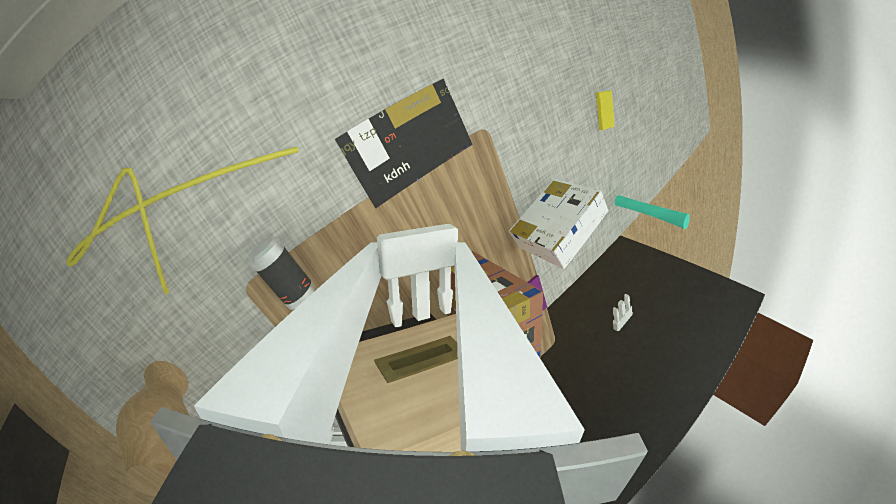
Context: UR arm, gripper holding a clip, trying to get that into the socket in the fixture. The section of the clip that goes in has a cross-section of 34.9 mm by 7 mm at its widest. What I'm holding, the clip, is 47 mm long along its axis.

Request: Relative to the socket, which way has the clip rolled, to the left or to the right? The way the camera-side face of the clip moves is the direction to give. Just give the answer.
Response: Left

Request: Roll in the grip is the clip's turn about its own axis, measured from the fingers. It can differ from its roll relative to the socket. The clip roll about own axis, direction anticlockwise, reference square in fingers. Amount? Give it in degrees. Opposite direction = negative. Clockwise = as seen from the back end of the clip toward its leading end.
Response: +27

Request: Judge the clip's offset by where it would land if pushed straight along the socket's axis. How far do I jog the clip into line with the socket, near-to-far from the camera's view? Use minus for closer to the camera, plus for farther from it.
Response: -9.3 mm

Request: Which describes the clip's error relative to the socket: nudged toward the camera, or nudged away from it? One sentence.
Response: It's nudged away from the camera.

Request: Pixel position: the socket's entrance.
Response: (421, 356)

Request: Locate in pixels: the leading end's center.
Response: (421, 316)

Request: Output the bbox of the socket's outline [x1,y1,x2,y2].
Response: [387, 343, 453, 370]

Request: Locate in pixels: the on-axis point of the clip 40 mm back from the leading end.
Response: (418, 245)

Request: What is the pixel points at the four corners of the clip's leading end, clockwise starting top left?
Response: (390, 320), (445, 306), (451, 312), (395, 327)

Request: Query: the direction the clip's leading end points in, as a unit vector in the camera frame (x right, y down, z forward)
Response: [0.00, 0.93, 0.37]

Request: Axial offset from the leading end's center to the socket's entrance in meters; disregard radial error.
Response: 0.0193 m

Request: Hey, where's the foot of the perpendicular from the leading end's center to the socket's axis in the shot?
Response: (419, 326)

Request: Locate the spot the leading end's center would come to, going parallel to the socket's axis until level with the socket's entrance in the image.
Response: (422, 346)

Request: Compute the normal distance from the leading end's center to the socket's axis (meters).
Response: 0.0094 m
